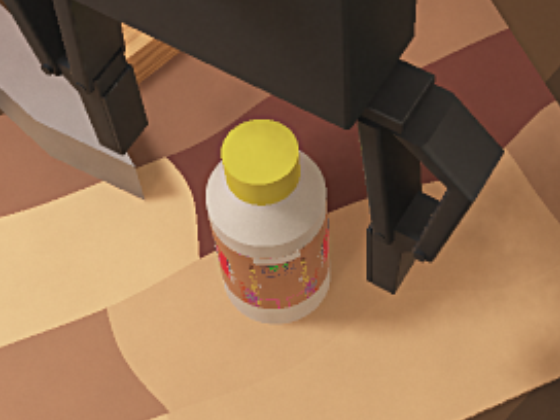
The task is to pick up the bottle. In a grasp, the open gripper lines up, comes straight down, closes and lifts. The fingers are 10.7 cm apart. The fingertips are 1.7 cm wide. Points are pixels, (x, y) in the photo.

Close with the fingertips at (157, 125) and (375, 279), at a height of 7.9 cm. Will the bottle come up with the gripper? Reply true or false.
true
